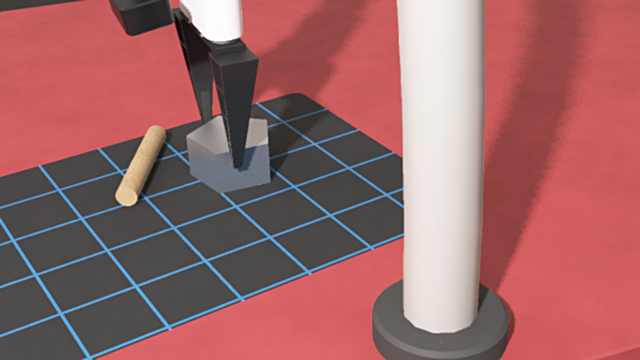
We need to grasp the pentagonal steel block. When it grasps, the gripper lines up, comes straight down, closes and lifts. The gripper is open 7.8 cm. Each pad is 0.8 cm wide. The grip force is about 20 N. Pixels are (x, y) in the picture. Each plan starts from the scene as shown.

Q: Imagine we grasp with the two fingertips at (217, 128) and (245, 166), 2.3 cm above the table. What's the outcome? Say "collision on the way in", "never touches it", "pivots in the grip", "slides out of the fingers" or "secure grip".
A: secure grip

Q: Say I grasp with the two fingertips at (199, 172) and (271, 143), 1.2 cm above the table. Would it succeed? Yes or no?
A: Yes

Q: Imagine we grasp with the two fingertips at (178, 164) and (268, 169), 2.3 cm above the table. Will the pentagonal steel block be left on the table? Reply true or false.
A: true
